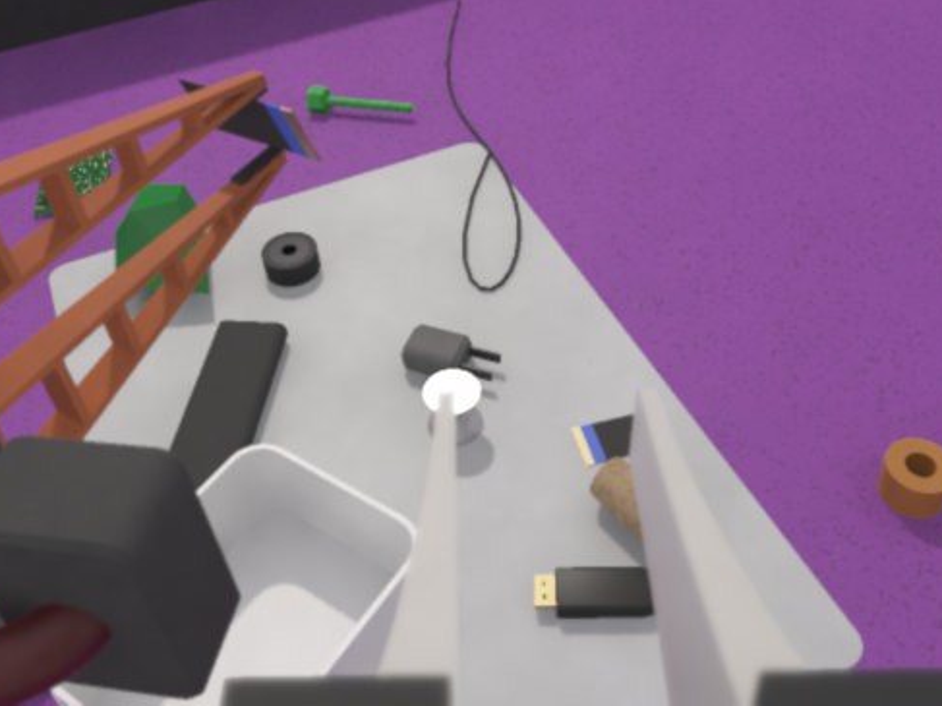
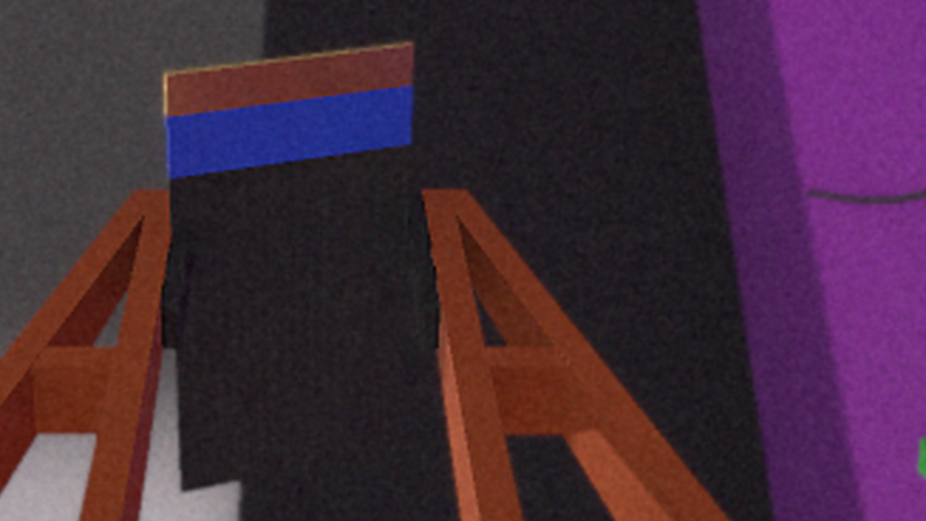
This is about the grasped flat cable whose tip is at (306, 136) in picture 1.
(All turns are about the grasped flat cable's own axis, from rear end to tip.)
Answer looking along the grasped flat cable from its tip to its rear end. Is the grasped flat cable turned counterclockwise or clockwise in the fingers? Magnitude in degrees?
counterclockwise, 17°
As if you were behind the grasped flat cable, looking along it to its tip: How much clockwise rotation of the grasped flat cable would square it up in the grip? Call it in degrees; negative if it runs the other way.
-17
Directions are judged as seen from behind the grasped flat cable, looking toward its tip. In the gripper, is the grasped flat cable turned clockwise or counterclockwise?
clockwise
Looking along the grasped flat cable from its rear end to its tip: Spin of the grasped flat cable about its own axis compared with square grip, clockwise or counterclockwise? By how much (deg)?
clockwise, 17°
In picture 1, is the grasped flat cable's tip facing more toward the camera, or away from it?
toward
